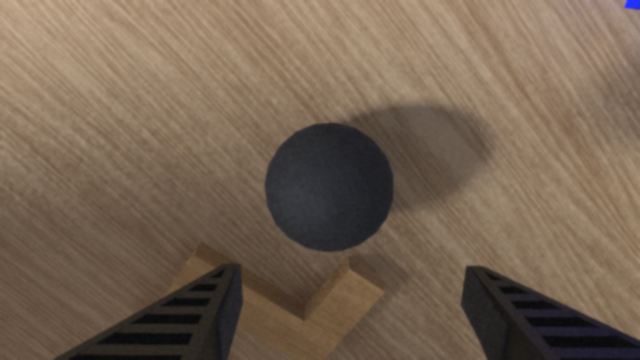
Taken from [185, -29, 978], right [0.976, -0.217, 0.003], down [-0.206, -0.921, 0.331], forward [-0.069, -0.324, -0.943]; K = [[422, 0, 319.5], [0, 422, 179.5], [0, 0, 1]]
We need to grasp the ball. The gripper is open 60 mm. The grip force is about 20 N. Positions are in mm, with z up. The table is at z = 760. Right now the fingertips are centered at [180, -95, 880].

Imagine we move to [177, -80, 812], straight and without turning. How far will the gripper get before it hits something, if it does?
All the way

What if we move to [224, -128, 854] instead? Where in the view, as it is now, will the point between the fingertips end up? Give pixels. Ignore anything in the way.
[489, 297]

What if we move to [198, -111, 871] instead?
[419, 303]

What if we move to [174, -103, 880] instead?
[337, 312]
